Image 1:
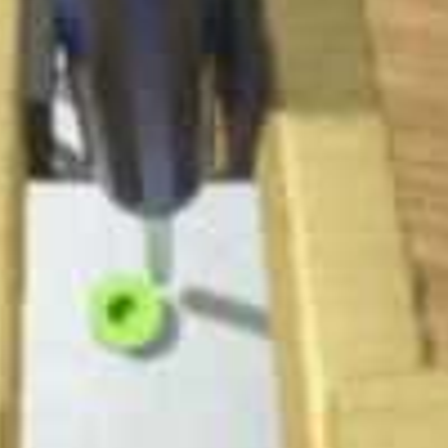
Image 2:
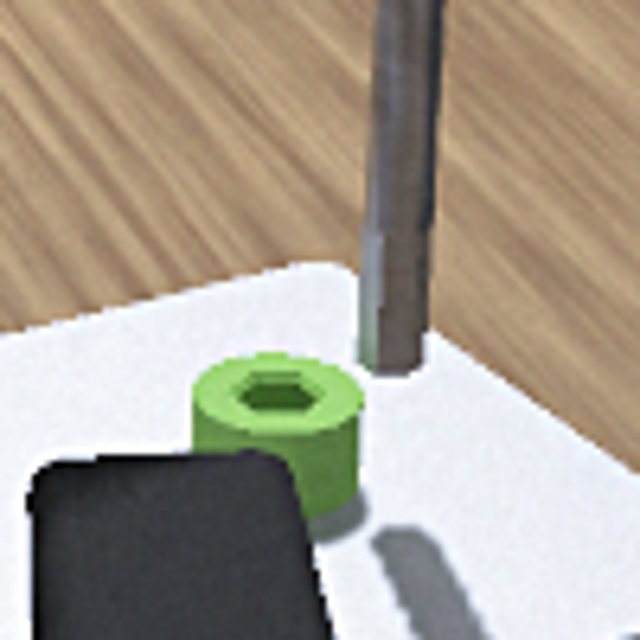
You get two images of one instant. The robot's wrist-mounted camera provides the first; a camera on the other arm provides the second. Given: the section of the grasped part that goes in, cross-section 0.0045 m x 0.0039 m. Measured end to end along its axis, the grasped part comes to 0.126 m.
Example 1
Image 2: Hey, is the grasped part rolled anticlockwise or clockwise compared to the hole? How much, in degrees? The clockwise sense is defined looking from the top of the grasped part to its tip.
Can't tell exactly from this view: somewhere between 12° clockwise and 23° anticlockwise. A closer look or another angle would help.

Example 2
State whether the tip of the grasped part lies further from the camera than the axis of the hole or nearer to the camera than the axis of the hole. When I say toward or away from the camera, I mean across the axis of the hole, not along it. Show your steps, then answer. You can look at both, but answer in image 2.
Tip at (390, 367), hole at (278, 392)
Gap along the axis ≈ 3.2 mm
Pushed straight in, it lands at (387, 410)
Its miss has a component of 11.7 px nearer to the camera
Scale that way ≈ 7.18 px/mm
Offset = 11.7 / 7.18 = 1.6 mm
Answer: nearer
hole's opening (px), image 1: (123, 310)
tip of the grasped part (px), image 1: (160, 274)
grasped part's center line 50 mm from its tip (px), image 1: (151, 165)
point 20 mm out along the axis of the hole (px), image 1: (126, 284)
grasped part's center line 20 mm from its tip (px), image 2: (406, 74)
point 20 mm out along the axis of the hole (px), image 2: (290, 113)
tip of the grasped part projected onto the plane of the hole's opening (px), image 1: (159, 278)

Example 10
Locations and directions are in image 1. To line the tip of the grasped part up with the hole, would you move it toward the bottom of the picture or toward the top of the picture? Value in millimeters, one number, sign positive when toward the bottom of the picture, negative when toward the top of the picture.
4.8

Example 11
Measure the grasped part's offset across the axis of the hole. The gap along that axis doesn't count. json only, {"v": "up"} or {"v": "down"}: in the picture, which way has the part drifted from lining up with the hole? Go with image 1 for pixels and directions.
{"v": "up"}
